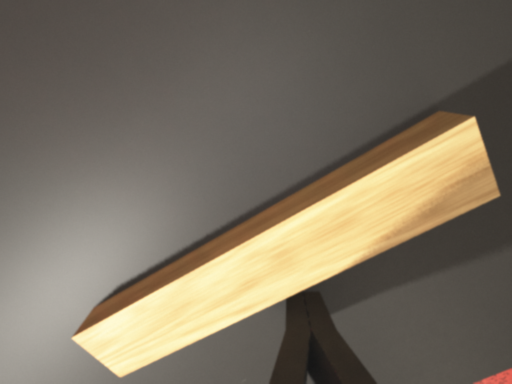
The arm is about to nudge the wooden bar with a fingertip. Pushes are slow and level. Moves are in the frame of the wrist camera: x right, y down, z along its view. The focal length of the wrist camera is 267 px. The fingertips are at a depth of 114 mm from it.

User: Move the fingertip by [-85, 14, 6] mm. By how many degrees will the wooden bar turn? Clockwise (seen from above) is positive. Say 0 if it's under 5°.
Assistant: 13
